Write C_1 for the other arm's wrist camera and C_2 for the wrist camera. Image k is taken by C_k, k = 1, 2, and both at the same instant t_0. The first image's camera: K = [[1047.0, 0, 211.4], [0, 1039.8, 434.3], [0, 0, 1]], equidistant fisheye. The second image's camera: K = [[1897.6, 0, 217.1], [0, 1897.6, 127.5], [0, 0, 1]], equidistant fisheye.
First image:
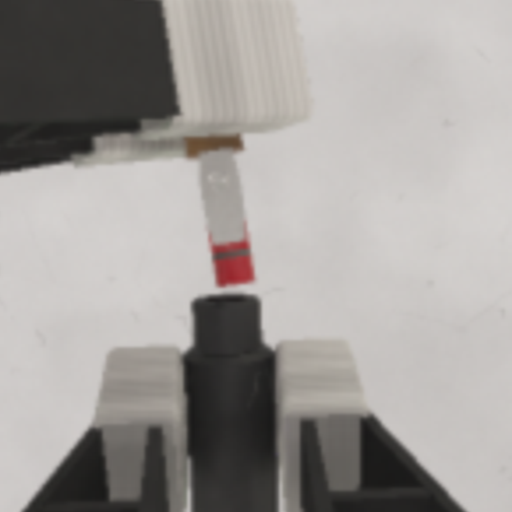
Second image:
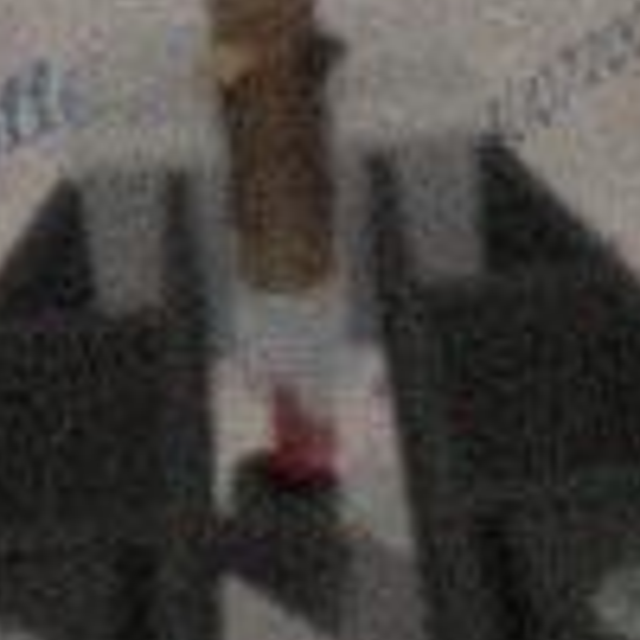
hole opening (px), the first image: x=225, y=298
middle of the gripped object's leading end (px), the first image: x=236, y=285
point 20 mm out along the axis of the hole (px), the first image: x=218, y=142
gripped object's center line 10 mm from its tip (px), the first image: x=224, y=207
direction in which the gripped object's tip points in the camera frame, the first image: [0.15, 0.98, 0.14]
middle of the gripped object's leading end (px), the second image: x=306, y=452
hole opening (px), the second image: x=287, y=476
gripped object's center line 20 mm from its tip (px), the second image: x=284, y=231
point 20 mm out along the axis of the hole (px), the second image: x=315, y=255
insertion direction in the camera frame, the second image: [-0.08, 0.89, 0.45]
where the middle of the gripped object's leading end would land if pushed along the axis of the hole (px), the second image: x=304, y=471
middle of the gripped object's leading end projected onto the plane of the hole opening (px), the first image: x=236, y=298
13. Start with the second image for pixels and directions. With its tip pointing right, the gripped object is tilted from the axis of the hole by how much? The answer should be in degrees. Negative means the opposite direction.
10.4
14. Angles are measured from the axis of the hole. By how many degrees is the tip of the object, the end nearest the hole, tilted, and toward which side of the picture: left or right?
10.4° to the right
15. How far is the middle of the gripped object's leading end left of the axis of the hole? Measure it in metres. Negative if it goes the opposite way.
-0.0012
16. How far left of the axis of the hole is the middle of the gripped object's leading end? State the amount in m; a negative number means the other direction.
-0.0012
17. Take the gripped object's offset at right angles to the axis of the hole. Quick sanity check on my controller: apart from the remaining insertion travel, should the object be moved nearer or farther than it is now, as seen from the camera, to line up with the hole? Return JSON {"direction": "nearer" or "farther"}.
{"direction": "nearer"}
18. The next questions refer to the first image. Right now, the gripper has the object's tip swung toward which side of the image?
Right
